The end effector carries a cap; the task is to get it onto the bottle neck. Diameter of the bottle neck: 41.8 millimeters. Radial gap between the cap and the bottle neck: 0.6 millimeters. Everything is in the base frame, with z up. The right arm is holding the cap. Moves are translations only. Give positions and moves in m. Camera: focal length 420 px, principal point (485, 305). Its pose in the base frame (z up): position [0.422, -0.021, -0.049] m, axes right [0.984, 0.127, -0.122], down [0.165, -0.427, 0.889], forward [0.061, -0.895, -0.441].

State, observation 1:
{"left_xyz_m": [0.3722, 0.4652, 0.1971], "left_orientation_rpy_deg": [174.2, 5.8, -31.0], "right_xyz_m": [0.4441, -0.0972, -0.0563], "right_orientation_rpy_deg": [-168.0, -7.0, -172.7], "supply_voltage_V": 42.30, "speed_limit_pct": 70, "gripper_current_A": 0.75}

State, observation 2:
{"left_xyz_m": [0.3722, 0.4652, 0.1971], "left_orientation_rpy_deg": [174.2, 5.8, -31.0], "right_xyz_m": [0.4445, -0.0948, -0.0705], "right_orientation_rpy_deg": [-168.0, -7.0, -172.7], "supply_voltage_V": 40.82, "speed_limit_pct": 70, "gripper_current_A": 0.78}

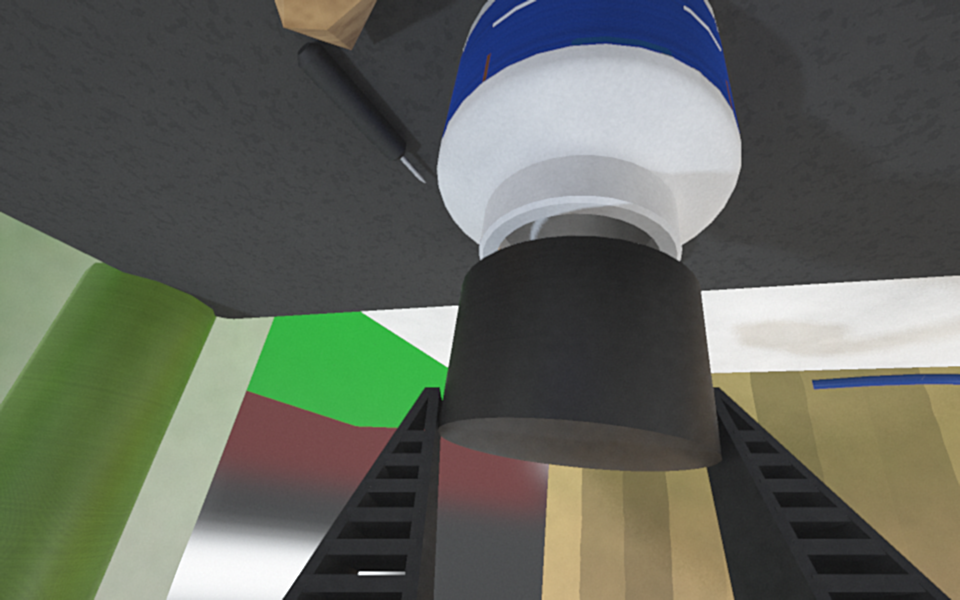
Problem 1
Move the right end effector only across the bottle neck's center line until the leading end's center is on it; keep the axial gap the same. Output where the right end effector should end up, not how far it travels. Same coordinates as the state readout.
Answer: [0.4446, -0.0954, -0.0705]
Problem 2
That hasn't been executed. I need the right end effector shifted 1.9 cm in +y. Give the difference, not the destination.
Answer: [0.0000, 0.0190, 0.0000]
